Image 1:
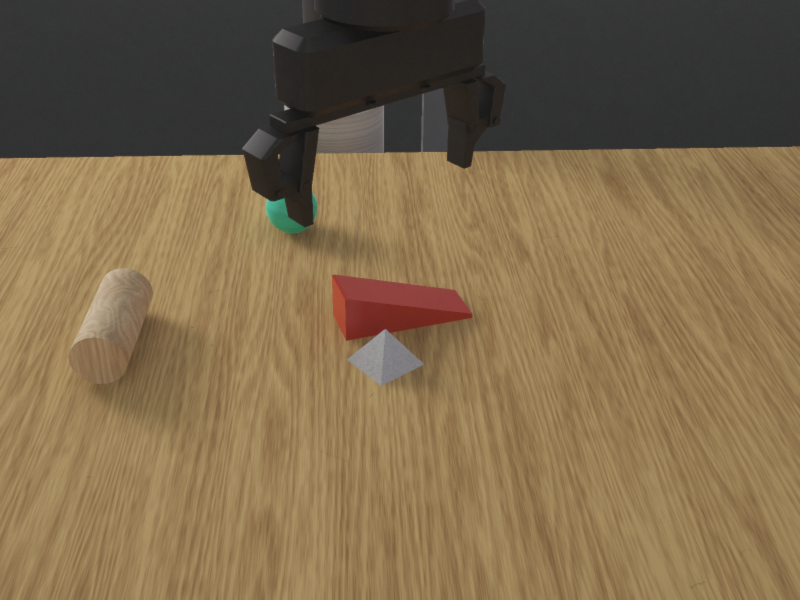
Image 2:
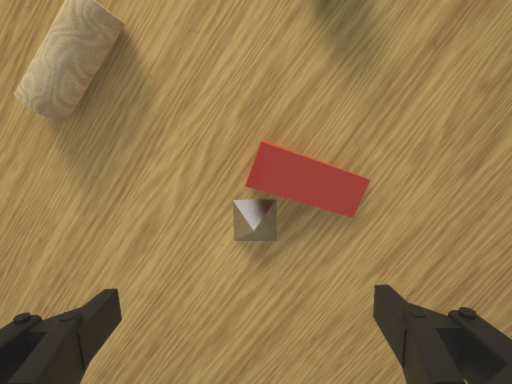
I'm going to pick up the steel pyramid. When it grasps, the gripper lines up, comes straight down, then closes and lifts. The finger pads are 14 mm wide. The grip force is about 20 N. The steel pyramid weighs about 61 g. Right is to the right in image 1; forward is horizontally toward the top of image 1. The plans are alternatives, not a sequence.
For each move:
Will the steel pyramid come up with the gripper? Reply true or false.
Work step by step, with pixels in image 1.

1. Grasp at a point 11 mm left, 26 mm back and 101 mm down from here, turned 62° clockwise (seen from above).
Open fingertips: (282, 356) and (449, 397)
Their height above the table: 9 mm
Way in: clear.
Between the pads: nothing. They close 8 mm to the side of it.
Answer: false

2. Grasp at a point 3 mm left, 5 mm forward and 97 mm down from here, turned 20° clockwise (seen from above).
Open fingertips: (294, 355) and (459, 322)
Their height above the table: 13 mm
Way in: clear.
The fingers overlap it by 9 mm from their tips.
They meet a corner or a slope.
That's too steep for friction to hold.
Answer: false
